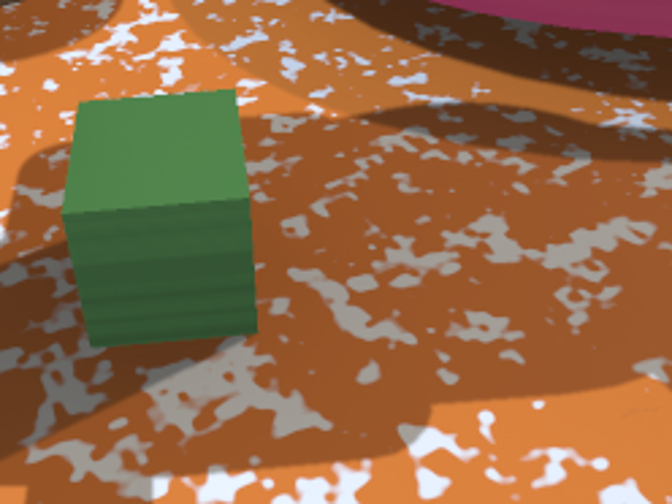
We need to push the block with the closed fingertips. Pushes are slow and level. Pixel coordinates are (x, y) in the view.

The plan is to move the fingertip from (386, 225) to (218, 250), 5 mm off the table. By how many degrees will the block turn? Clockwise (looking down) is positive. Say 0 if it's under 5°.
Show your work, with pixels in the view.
In the view, it goes mostly left.
The center of mass is at (165, 214). Projected to the push's height, it's at (171, 256).
The push's line passes through the center of mass.
Pushing left, through the center of mass, slides it with almost no turn.
Answer: 0
